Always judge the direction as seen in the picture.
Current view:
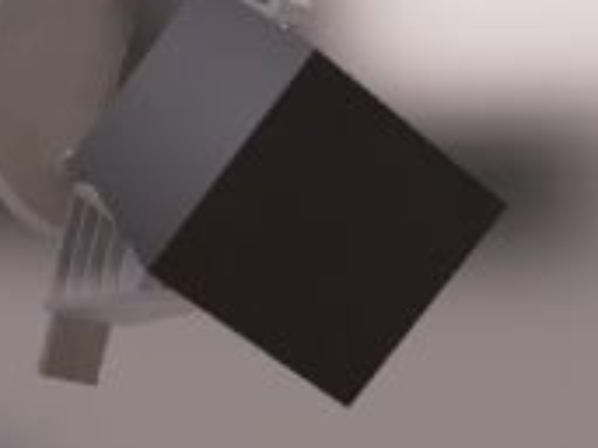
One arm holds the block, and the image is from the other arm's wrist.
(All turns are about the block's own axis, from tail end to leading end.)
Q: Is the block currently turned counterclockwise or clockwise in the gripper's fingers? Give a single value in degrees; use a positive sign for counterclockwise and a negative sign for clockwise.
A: -21

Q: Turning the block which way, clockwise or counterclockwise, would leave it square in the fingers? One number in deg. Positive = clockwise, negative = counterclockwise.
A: -21
